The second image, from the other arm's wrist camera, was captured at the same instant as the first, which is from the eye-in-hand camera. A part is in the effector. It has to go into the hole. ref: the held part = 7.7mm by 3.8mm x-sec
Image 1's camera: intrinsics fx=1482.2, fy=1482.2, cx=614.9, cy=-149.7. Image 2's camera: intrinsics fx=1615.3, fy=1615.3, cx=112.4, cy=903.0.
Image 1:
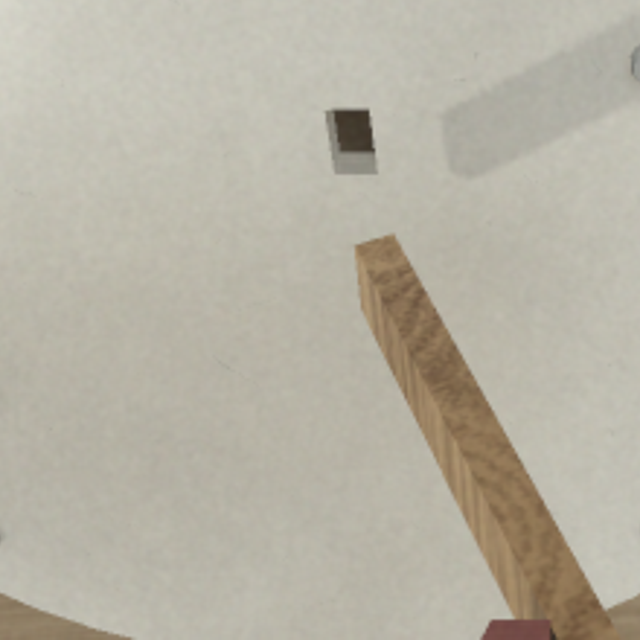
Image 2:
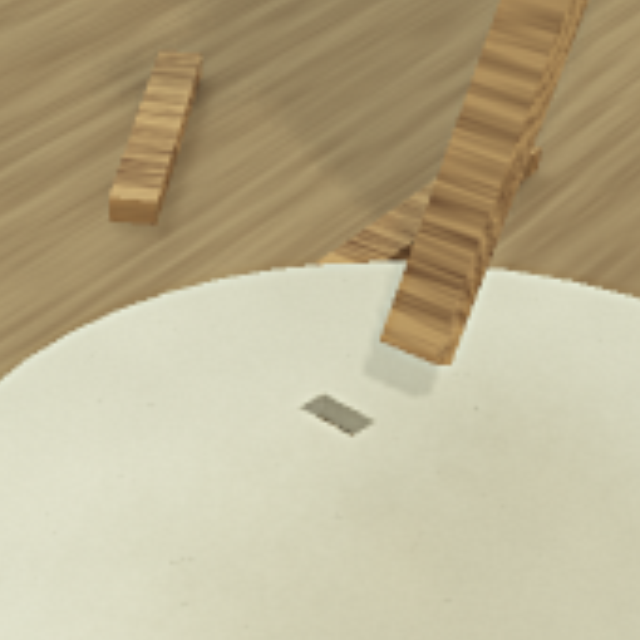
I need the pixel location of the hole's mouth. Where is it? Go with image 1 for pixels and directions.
(351, 142)
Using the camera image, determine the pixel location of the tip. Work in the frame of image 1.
(377, 271)
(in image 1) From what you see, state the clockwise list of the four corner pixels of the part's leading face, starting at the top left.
(354, 245), (393, 233), (399, 296), (361, 310)
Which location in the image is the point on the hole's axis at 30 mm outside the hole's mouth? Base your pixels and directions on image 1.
(294, 394)
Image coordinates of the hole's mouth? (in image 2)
(337, 414)
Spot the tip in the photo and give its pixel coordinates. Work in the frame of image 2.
(414, 353)
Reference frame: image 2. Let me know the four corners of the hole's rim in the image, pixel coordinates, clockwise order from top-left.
(299, 407), (323, 393), (375, 421), (352, 436)
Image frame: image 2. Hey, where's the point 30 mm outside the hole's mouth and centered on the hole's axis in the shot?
(370, 163)
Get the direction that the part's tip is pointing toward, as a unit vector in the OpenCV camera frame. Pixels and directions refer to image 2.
[-0.28, 0.84, 0.46]
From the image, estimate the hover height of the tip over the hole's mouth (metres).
0.0099
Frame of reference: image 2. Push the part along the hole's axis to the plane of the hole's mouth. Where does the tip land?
(402, 429)
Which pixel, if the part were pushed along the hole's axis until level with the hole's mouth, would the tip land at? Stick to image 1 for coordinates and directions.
(390, 198)
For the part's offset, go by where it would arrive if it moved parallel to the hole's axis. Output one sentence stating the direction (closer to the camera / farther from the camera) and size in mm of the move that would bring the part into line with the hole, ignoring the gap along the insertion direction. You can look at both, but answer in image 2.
Move it 1.5 mm farther from the camera.
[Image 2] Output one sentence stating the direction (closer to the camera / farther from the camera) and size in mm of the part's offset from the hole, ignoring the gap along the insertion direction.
The part is 1.5 mm closer to the camera.
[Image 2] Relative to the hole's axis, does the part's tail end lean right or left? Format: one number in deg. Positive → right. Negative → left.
12
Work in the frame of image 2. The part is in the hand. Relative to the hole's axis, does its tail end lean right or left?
right
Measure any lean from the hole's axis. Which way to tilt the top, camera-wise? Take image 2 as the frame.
Toward the camera.
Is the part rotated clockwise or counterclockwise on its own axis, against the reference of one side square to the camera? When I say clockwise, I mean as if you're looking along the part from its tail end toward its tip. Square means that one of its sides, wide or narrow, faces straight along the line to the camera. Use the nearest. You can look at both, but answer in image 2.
clockwise
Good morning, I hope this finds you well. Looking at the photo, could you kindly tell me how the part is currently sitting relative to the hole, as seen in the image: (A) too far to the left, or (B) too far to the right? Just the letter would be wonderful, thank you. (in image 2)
B
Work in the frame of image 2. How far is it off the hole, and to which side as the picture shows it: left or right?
7.7 mm to the right
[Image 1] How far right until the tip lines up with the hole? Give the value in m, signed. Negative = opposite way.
-0.0048
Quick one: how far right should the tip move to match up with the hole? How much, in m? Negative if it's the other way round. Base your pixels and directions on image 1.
-0.0048
